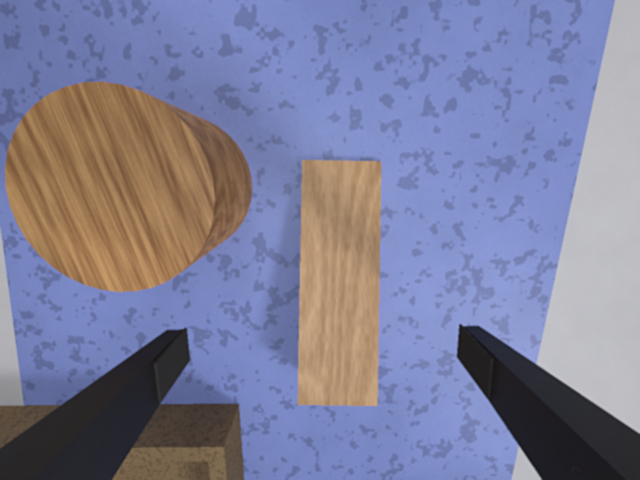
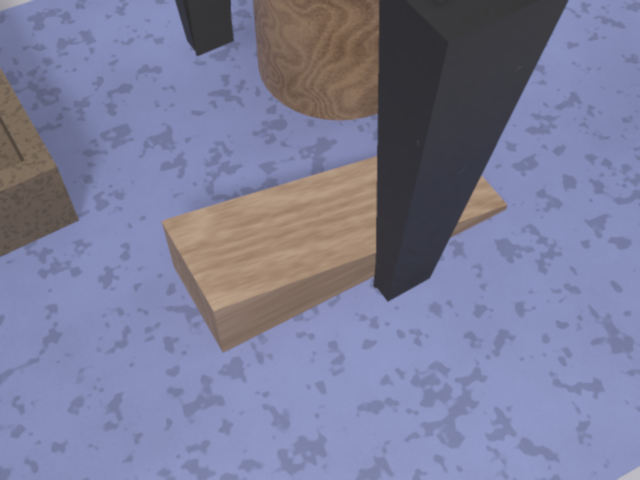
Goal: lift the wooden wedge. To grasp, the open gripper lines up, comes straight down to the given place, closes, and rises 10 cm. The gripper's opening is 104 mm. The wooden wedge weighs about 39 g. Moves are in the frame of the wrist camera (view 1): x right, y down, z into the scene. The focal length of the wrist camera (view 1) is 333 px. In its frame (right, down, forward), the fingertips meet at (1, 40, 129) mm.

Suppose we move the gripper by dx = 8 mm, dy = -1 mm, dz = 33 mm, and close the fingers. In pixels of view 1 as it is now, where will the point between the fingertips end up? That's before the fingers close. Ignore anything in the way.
(338, 318)

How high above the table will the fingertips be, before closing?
15 mm

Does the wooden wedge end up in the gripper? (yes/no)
yes

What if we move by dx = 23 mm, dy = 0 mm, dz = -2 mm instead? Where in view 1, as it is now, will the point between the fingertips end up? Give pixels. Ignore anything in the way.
(384, 344)

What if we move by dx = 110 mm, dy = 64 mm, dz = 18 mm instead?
(571, 476)

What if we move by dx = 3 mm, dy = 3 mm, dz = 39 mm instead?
(327, 324)

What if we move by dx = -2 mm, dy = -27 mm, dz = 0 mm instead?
(317, 273)

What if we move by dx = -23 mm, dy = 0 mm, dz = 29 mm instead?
(273, 323)
